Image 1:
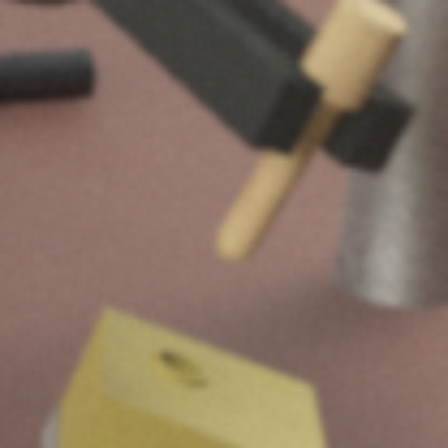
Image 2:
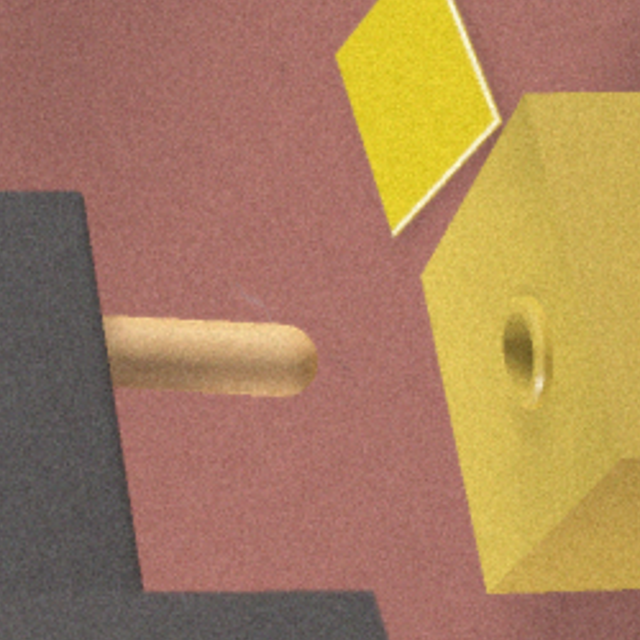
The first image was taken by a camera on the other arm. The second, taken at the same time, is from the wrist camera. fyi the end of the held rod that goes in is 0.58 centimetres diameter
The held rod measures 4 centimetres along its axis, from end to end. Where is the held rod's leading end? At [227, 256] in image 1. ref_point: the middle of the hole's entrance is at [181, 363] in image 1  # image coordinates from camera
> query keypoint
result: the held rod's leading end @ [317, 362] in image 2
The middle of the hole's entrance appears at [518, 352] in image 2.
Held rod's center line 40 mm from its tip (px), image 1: [374, 12]
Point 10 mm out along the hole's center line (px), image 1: [209, 303]
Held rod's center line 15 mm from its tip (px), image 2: [133, 352]
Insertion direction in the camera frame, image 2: [1.00, -0.01, 0.08]
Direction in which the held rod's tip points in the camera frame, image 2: [1.00, 0.04, -0.04]
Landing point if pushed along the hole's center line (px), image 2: [521, 357]
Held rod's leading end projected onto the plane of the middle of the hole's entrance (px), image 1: [178, 360]

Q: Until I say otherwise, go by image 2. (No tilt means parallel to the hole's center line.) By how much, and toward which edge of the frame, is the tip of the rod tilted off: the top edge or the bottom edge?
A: 4° toward the bottom edge

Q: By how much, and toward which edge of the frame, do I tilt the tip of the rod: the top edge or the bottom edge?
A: 4° toward the top edge

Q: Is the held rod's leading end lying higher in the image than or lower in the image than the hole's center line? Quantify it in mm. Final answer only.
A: Lower, 0.5 mm

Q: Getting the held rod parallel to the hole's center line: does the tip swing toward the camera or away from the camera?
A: Away

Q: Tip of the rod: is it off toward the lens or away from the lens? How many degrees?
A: Toward the lens, 6°

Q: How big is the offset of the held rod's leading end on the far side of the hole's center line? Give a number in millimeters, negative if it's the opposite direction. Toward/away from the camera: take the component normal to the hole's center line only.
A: -0.7

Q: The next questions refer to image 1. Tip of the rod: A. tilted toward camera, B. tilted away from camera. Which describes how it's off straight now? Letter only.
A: B

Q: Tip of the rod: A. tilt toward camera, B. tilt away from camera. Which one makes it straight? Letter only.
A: A

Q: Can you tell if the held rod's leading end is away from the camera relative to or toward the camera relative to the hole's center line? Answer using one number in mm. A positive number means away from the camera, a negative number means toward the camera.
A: 0.6

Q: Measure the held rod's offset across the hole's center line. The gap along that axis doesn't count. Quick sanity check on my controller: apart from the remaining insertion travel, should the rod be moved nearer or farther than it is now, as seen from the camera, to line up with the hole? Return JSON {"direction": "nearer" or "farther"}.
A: {"direction": "nearer"}
